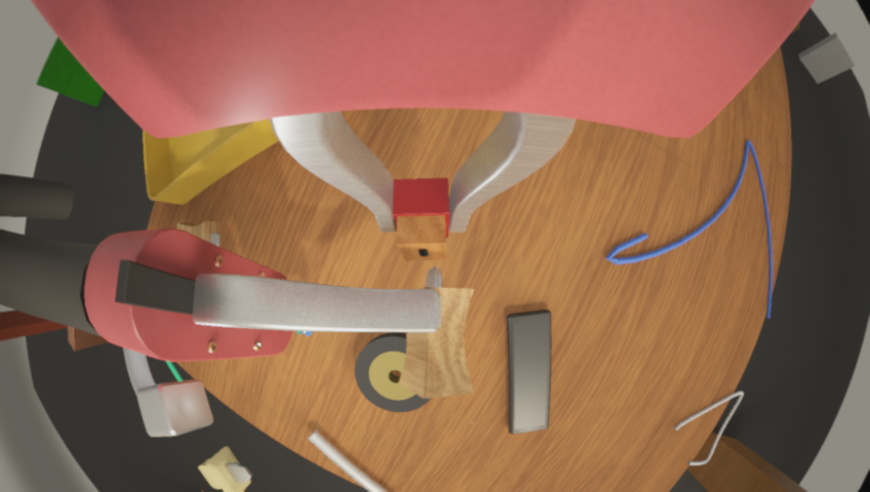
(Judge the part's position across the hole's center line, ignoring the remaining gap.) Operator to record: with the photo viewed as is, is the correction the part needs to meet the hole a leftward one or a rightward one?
Leftward
